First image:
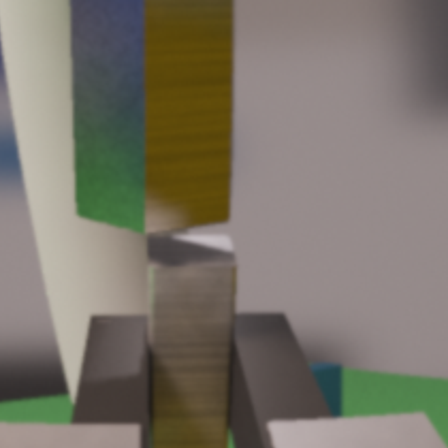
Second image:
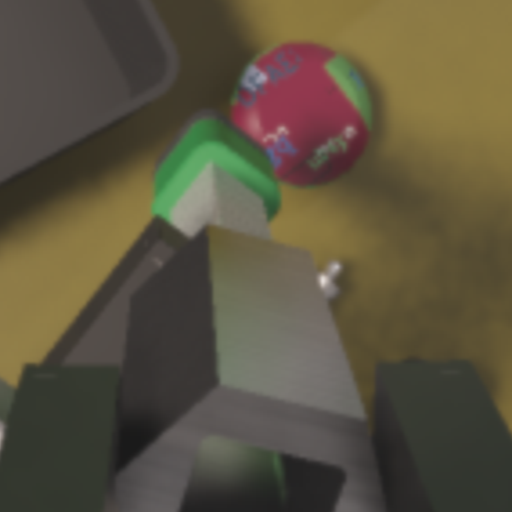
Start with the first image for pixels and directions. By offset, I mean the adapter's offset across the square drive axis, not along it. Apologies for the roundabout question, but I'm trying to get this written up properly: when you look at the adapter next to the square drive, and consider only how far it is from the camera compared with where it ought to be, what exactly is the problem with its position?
It's too far from the camera
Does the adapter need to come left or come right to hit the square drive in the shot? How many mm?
Right, 5.1 mm
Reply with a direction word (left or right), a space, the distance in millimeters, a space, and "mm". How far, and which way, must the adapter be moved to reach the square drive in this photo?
right 5.1 mm
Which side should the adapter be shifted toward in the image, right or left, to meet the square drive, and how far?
Right, 5.1 mm
